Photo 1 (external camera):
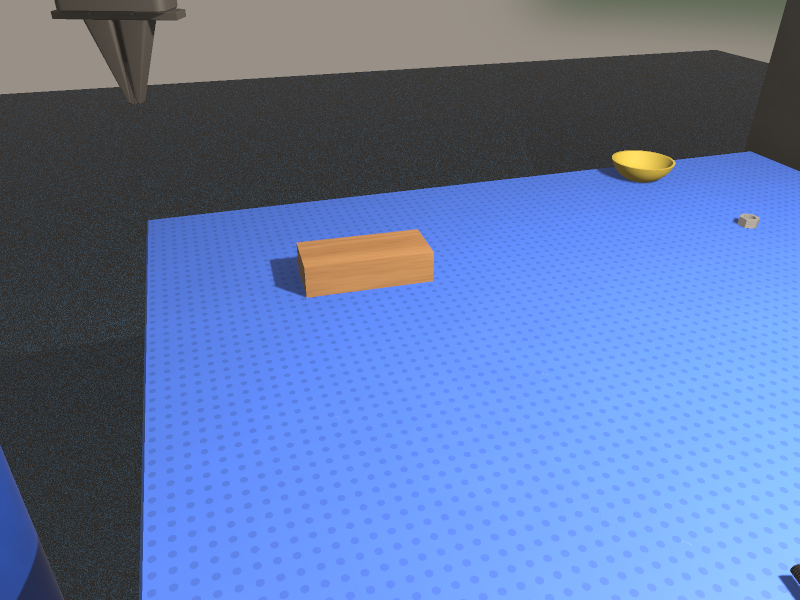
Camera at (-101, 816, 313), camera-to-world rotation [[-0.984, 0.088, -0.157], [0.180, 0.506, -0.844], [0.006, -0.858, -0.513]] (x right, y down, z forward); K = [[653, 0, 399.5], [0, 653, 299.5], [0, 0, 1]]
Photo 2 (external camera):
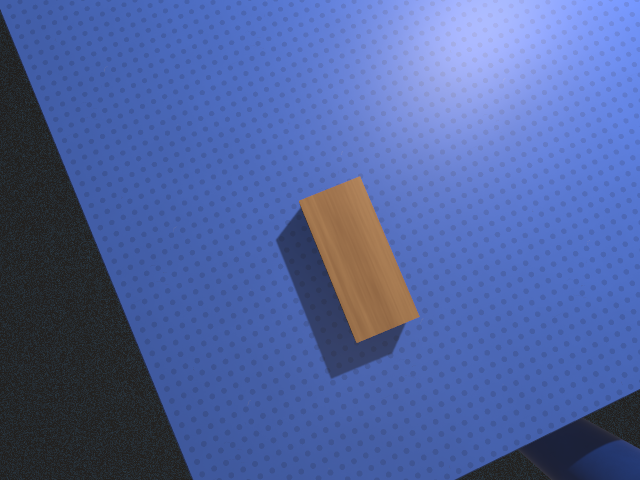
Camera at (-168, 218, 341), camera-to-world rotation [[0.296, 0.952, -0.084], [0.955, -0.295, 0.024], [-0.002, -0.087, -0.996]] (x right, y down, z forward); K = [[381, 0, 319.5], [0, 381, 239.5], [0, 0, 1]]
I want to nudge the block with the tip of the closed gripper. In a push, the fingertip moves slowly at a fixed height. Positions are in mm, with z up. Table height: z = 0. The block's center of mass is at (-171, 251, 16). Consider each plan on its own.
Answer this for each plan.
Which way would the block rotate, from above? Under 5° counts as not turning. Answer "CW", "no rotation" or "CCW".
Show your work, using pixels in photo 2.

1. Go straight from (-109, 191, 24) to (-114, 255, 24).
Center of mass: (356, 258)
Path: (310, 353) to (383, 323)
Looking along the push, its line passes 57 mm right of the center of mass.
Pushing on the right turns it counterclockwise.
Answer: CCW

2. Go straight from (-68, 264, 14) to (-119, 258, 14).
Center of mass: (356, 258)
Path: (408, 371) to (382, 315)
The line of the push goes through the center of mass.
That leaves almost no lever to turn it.
Answer: no rotation
